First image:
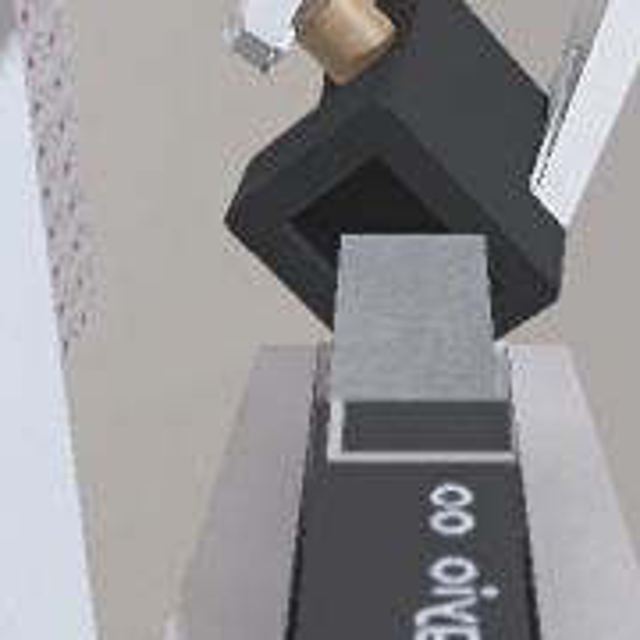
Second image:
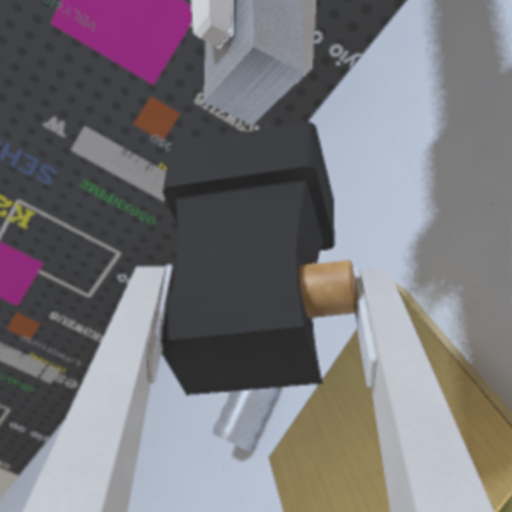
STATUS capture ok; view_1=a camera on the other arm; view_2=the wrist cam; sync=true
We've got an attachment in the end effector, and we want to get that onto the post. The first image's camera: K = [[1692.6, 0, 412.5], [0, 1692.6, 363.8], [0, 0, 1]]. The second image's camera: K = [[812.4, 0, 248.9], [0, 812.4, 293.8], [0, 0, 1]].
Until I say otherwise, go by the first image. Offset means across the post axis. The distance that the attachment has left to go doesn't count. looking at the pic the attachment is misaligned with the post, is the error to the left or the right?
to the left
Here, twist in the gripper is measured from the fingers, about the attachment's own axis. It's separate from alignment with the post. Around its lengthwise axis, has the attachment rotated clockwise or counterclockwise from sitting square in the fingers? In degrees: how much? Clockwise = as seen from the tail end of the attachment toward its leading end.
14° counterclockwise
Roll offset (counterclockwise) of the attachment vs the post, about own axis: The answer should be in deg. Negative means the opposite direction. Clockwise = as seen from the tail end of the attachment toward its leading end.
-41
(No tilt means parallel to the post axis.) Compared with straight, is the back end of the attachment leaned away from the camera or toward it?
Toward the camera
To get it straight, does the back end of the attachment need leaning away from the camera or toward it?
Away from the camera
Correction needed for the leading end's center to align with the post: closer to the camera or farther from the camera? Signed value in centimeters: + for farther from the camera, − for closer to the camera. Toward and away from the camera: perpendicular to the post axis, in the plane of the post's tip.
-0.3
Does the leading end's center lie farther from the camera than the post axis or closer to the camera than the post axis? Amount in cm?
0.3 cm farther
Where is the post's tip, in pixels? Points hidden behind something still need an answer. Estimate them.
(413, 325)
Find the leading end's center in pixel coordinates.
(391, 258)
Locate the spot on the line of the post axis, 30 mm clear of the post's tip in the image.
(413, 192)
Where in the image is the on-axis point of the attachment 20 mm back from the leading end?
(415, 167)
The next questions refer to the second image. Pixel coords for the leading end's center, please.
(254, 174)
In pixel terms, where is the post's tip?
(253, 87)
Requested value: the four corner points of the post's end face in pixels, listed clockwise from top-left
(253, 46), (304, 73), (253, 124), (203, 102)
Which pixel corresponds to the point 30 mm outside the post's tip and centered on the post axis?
(254, 205)
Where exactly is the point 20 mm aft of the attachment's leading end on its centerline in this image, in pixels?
(248, 250)
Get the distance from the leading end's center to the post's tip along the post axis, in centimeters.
2.0
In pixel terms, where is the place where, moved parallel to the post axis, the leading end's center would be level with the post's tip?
(253, 100)
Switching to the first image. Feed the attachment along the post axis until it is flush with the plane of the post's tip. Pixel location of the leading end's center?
(389, 353)
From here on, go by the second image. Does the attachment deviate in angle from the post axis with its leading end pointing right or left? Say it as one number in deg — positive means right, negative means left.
+3
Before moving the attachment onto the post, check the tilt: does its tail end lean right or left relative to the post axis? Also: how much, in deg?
3° left
